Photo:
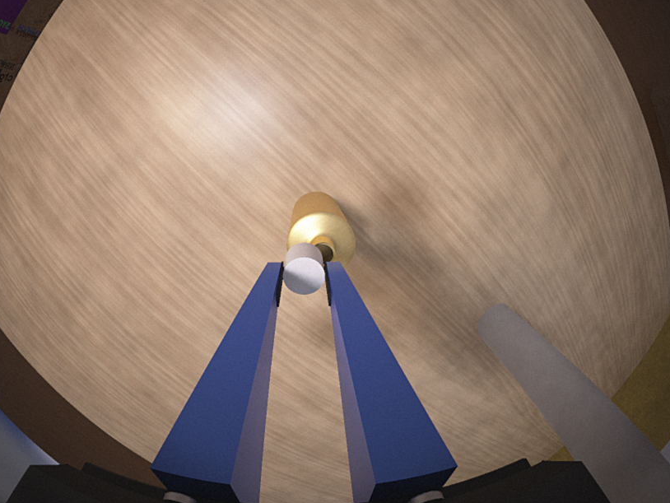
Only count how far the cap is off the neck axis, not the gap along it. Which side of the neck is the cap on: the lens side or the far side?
the lens side

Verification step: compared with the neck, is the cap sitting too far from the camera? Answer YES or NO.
NO

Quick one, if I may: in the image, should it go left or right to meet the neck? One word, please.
right

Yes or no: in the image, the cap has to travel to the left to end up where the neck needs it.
No
